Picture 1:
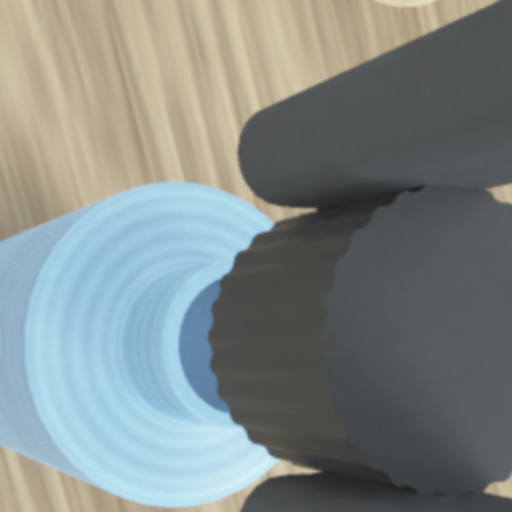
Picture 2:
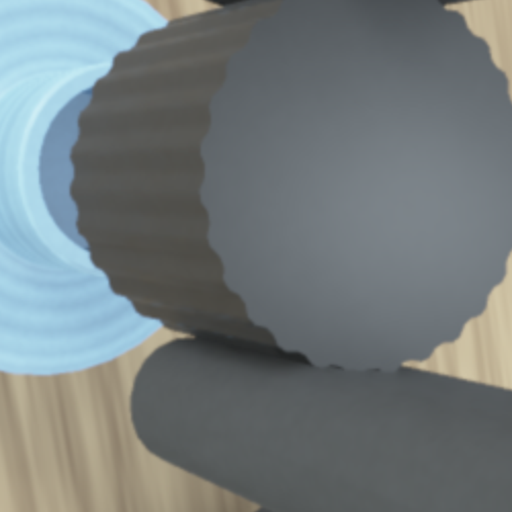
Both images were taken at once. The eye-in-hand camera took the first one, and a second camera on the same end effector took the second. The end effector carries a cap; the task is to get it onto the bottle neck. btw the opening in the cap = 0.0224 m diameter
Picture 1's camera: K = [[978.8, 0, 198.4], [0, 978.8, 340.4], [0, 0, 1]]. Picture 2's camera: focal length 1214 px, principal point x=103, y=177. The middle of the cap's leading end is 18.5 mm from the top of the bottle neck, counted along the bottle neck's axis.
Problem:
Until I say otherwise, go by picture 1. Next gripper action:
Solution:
It's lined up and straight, so guide it straight on.
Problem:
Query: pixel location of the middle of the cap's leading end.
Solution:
x=323, y=340
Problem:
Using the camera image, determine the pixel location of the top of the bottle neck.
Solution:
x=243, y=344
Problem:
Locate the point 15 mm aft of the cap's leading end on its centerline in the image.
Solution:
x=413, y=340
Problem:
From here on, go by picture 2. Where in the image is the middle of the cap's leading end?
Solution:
x=217, y=175
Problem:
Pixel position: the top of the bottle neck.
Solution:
x=121, y=169
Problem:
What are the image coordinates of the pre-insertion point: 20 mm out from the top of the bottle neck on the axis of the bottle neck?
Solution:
x=226, y=168
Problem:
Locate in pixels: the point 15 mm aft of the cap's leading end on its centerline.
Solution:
x=324, y=174
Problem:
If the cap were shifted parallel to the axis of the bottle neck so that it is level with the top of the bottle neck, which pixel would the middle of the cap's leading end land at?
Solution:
x=121, y=175
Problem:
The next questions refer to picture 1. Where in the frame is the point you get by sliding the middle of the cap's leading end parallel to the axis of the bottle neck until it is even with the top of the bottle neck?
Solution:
x=242, y=340
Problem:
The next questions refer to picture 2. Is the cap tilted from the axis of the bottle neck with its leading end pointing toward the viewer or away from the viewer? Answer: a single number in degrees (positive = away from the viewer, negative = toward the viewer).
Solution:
0
